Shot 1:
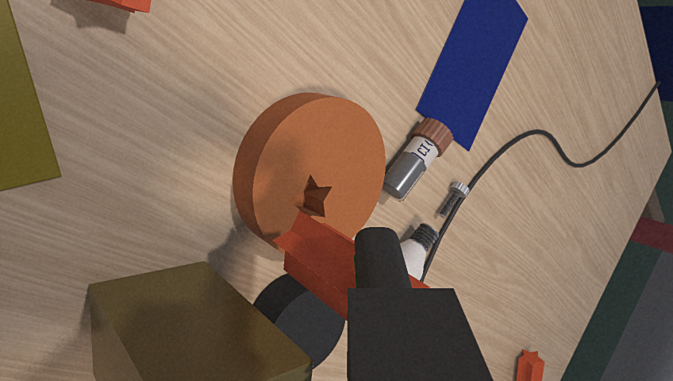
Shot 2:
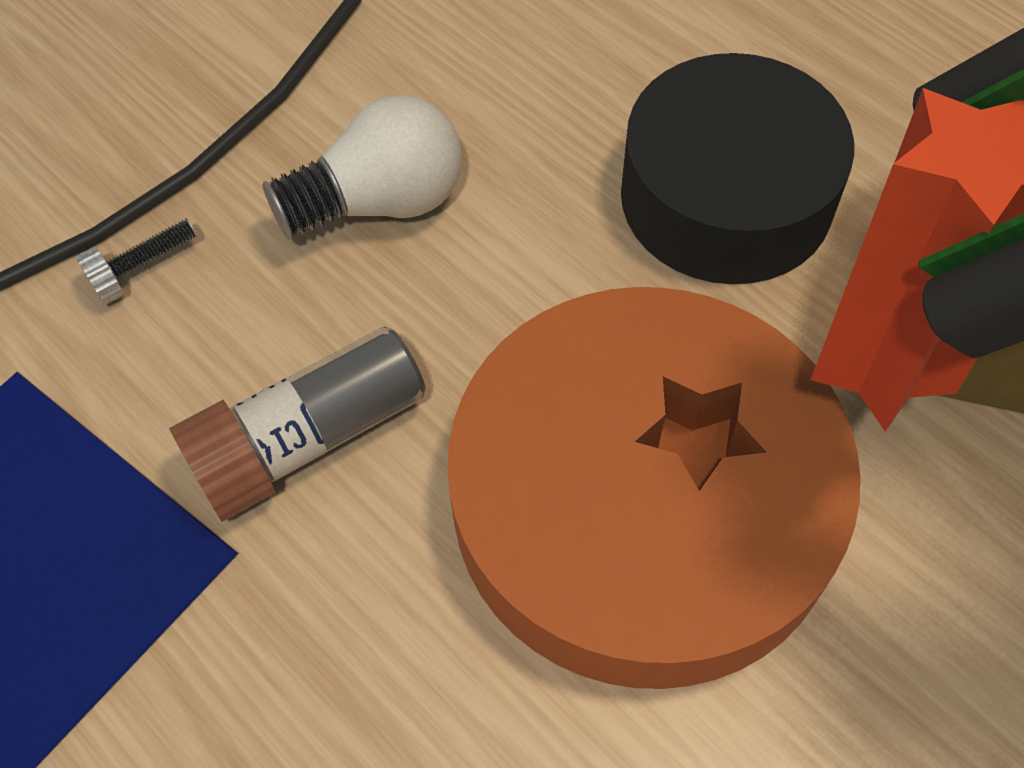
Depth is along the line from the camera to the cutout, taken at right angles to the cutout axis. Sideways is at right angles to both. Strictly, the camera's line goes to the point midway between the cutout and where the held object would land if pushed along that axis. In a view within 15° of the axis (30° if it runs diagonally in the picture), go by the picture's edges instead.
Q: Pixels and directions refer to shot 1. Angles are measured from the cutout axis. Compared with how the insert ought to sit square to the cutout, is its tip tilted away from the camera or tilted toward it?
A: Toward it
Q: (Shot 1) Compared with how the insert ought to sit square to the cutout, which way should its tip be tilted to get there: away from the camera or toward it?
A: Away from the camera
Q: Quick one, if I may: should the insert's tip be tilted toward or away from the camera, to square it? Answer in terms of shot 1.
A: Away
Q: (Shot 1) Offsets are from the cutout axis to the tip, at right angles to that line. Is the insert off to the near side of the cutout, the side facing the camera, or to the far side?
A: near
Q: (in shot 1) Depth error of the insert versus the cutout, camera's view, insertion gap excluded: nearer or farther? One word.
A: nearer
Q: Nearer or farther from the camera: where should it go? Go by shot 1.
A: farther
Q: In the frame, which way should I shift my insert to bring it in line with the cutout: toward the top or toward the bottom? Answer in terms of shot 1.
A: top
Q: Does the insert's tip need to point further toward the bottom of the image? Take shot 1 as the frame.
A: Yes
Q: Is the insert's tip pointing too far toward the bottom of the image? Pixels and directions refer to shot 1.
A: No
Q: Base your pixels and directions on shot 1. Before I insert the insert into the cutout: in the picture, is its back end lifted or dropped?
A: Dropped
